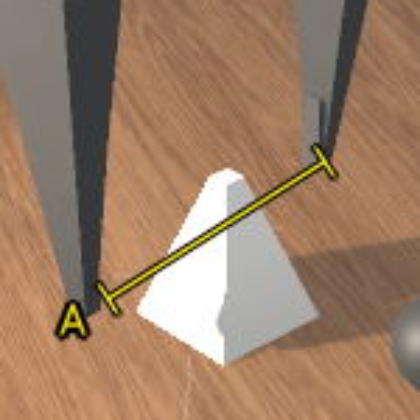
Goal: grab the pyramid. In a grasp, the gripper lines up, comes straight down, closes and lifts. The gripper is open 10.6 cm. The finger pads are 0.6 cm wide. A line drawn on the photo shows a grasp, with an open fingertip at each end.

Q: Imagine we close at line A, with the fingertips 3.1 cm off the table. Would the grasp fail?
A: No.
